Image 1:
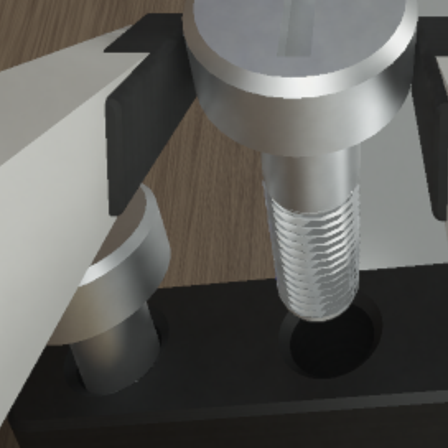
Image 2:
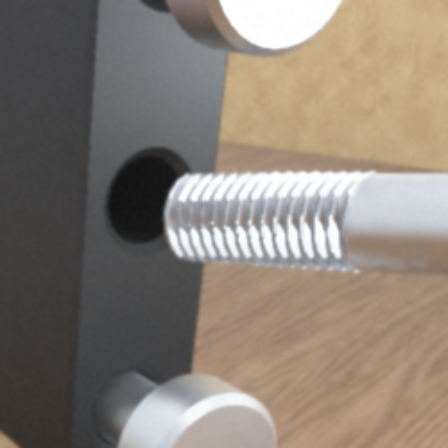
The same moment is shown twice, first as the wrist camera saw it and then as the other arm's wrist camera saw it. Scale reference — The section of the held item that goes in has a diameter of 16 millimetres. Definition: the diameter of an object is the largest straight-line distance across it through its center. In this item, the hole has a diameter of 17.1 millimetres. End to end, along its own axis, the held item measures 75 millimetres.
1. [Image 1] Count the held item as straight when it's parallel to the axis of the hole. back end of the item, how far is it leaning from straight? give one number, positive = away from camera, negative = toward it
-20°
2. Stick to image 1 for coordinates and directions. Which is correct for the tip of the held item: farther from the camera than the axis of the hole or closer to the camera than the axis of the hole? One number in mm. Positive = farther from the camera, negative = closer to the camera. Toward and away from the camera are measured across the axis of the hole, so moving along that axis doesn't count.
-0.2
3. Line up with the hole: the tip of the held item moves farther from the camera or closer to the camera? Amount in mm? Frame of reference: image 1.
farther, 0.2 mm
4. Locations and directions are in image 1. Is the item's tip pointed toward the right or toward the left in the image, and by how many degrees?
Toward the left, 4°
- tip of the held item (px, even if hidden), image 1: (318, 281)
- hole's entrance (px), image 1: (330, 329)
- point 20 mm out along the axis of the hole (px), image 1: (313, 251)
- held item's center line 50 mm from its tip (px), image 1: (308, 118)
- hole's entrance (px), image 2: (150, 202)
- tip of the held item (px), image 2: (188, 217)
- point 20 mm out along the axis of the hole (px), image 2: (210, 225)
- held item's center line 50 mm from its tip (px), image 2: (446, 225)
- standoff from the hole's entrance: 12.8 mm
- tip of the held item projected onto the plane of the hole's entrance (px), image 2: (151, 203)
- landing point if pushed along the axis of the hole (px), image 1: (329, 331)
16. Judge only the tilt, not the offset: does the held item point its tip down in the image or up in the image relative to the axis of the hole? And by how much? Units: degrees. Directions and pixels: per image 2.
down, 14°
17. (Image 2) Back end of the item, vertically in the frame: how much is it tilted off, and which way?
14°, up
